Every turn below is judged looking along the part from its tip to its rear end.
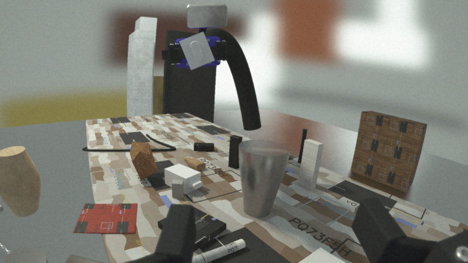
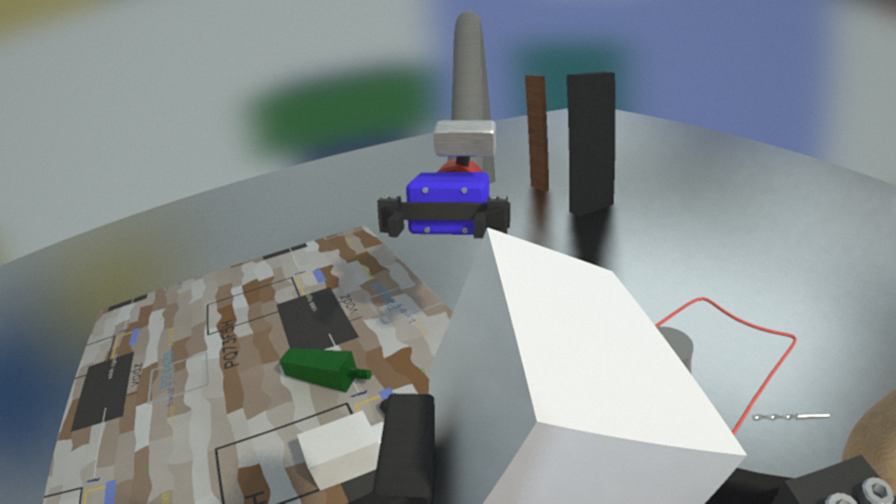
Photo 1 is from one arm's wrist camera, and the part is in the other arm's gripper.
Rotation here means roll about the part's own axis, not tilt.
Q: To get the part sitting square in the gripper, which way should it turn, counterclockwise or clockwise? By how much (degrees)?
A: clockwise, 18.9°
